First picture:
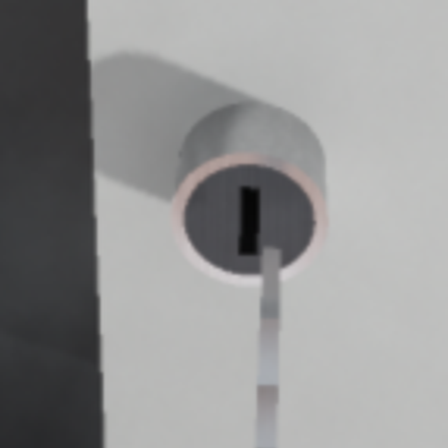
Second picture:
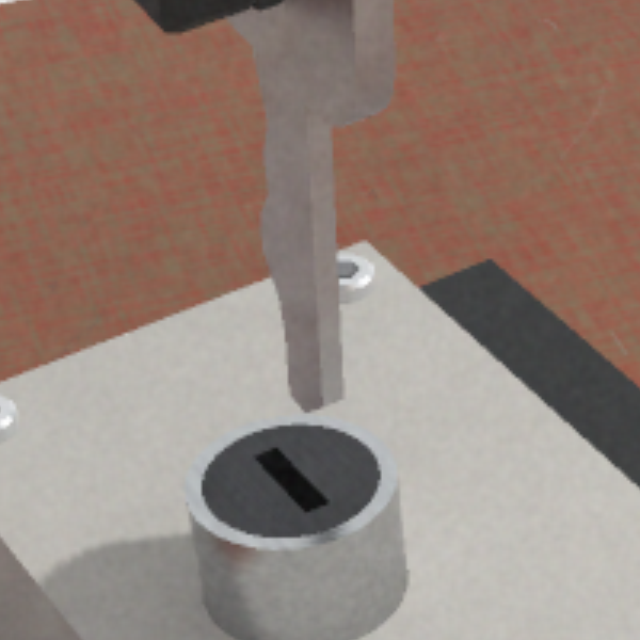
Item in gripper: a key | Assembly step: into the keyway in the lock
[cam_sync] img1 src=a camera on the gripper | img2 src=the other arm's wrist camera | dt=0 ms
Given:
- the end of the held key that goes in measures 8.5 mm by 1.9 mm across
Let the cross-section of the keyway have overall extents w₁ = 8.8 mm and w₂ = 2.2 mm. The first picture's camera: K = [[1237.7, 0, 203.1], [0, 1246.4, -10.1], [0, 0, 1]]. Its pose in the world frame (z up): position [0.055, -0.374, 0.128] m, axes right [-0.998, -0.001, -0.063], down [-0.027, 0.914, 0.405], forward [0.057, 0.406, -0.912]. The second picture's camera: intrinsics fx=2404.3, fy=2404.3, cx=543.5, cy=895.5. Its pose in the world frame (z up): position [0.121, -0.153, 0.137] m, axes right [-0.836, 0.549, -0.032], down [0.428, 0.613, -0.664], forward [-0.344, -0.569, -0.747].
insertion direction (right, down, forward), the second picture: [0.03, 0.66, 0.75]
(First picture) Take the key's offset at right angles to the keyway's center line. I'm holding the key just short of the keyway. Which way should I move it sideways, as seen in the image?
Left.
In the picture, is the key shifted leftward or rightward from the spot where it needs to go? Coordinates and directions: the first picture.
It's shifted rightward.
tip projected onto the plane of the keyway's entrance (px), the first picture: (272, 220)
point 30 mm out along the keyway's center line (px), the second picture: (244, 147)
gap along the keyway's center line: 6.7 mm
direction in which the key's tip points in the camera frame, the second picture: [-0.03, 0.58, 0.81]
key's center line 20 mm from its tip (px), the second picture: (294, 193)
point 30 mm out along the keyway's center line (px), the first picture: (239, 419)
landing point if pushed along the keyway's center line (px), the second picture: (316, 467)
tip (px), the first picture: (271, 257)
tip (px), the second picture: (307, 399)
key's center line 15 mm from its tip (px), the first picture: (268, 369)
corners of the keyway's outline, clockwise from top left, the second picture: (252, 457), (276, 447), (330, 503), (306, 513)
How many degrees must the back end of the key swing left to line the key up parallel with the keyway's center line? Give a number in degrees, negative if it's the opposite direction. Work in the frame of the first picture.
0
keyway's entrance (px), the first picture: (249, 221)
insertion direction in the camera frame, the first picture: [0.06, -0.40, 0.91]
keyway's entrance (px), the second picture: (291, 480)
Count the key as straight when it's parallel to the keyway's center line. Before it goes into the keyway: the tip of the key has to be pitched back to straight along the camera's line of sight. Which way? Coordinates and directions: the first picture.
Away from the lens
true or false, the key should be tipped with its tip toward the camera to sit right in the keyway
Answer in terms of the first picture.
false
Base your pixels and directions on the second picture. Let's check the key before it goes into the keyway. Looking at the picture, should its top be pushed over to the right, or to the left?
Left
